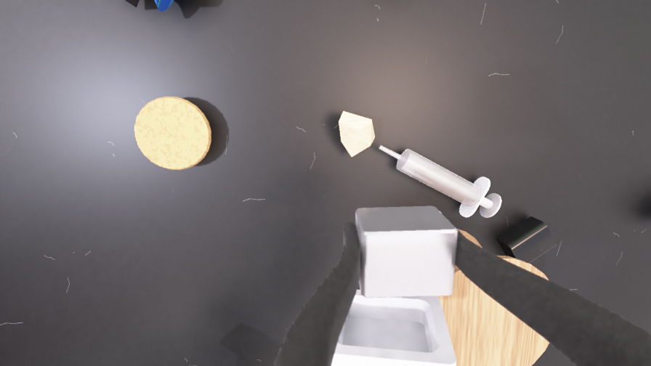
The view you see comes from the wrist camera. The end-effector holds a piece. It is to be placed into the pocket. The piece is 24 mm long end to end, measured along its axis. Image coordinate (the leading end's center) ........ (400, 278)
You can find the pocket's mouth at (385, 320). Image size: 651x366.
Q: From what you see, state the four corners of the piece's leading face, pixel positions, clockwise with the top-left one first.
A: (357, 264), (430, 262), (451, 295), (363, 298)
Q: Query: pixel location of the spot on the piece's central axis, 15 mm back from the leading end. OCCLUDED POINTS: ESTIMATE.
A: (401, 241)
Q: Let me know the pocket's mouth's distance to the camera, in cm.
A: 13.5 cm
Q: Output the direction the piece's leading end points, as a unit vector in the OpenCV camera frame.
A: [0.03, 0.96, 0.28]
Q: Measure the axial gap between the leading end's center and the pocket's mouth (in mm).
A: 15.7
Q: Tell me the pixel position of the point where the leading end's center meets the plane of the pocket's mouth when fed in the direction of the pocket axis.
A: (398, 314)
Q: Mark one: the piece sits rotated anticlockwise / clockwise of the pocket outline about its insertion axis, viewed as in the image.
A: anticlockwise
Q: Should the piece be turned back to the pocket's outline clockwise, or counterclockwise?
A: clockwise
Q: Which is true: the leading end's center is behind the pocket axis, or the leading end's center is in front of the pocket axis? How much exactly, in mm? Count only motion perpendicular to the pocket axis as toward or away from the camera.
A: 4.0 mm behind
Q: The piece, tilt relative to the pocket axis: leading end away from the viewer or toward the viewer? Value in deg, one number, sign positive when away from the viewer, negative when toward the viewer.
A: 0.0
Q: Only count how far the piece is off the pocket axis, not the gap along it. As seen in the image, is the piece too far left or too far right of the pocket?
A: Too far right
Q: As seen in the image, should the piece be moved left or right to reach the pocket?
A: Left
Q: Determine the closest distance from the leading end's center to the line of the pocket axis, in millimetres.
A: 6.4
